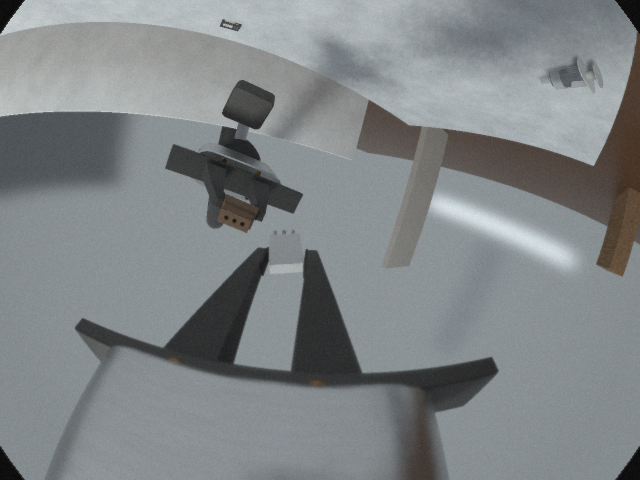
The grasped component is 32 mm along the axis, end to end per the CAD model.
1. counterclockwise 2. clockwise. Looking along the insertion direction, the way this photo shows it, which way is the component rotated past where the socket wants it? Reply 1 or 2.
1

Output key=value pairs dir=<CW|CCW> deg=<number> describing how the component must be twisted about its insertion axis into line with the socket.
dir=CW deg=27

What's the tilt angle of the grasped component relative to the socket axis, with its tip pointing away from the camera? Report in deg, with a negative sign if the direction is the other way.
-9

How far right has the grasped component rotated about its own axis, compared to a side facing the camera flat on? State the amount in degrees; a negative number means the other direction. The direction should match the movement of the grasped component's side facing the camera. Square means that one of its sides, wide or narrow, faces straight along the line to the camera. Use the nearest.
2

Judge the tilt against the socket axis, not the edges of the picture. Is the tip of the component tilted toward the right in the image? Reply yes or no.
no

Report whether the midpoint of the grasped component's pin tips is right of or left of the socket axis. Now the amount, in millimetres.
29 mm right

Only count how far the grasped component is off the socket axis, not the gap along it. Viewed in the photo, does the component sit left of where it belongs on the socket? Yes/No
No
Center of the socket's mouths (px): [234, 220]
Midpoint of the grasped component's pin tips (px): [284, 231]
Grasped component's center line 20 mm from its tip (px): [285, 252]
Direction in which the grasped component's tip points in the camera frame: [-0.17, -0.57, 0.81]
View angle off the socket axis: 23°
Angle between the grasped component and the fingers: 13°
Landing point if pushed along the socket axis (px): [284, 229]
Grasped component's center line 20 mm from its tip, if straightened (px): [285, 247]
